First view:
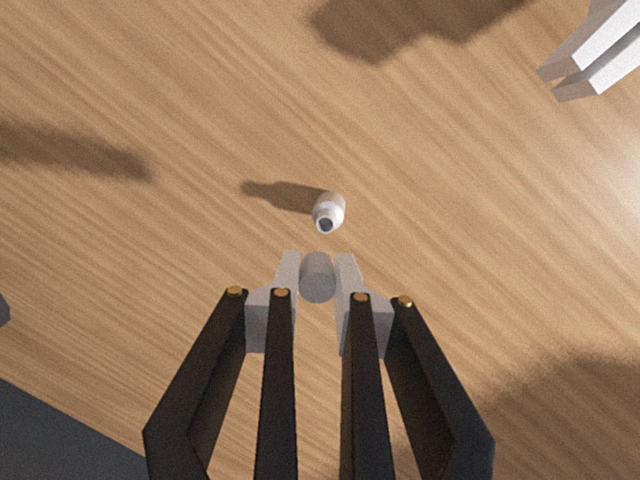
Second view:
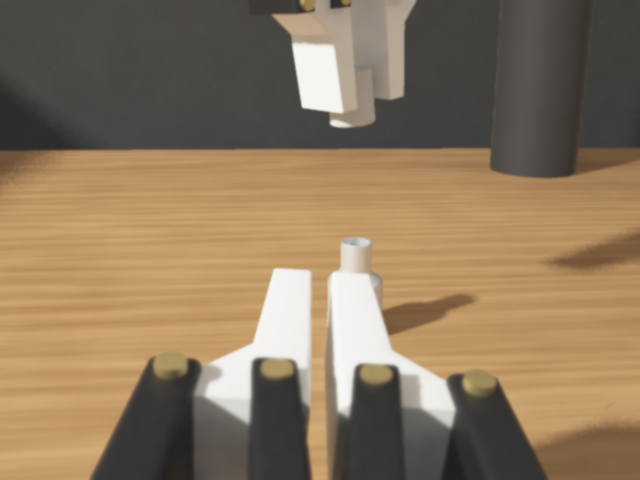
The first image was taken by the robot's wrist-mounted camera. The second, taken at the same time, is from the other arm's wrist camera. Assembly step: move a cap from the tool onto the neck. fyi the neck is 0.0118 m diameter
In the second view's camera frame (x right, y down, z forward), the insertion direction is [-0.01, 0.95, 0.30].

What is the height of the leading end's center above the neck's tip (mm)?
45
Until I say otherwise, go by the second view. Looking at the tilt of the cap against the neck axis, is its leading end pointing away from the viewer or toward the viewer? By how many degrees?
5° away
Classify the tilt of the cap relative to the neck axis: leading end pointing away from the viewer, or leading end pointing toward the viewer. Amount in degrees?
5° away
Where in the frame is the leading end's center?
[352, 122]
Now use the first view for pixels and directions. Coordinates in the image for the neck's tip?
[325, 224]
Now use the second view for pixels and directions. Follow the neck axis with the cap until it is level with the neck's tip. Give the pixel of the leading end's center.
[349, 240]
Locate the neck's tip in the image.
[356, 241]
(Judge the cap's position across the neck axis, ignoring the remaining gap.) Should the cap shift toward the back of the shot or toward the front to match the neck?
Toward the front
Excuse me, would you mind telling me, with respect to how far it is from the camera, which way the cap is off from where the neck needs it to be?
Too far from the camera
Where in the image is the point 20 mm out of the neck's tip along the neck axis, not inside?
[358, 190]
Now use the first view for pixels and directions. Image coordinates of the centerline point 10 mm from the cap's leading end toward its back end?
[317, 277]
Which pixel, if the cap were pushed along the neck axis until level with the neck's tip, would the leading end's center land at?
[326, 229]
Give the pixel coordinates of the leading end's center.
[317, 265]
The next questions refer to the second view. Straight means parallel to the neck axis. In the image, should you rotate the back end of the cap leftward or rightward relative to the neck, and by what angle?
Rightward, 5°
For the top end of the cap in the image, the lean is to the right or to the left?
left
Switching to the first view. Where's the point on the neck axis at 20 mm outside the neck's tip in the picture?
[321, 238]
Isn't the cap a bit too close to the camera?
No
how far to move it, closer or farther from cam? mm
closer, 3 mm
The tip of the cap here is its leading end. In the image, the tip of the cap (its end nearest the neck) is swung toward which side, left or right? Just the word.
left
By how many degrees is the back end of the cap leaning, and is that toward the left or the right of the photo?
8°, toward the right.
